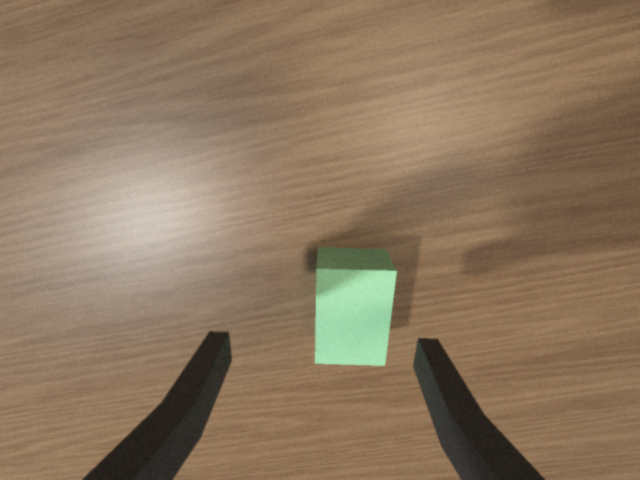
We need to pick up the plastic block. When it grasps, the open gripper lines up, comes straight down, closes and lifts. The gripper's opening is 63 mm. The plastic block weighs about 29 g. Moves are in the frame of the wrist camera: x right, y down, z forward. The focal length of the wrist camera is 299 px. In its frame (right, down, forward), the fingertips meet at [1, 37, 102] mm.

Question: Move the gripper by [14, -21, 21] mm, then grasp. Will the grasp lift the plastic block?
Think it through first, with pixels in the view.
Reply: Open fingertips: [280, 278] and [432, 282]
Their height above the table: 17 mm
Way in: clear.
The fingers overlap it by 5 mm from their tips.
Width at the pads: 30 mm
Once gripped, the pads press on it head-on.
Weight: about 29 g
Center of mass: [351, 305], 16 mm horizontally from the middle of where it's gripped
The pads can hold that.
Answer: Yes.

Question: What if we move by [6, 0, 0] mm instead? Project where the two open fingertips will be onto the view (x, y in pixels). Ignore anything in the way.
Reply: [247, 346] and [431, 352]

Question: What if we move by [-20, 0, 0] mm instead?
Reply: [173, 345] and [357, 351]

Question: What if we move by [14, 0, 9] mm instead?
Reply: [275, 337] and [444, 343]

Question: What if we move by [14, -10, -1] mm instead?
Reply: [270, 317] and [456, 323]

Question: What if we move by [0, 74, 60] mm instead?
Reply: [263, 443] and [379, 447]
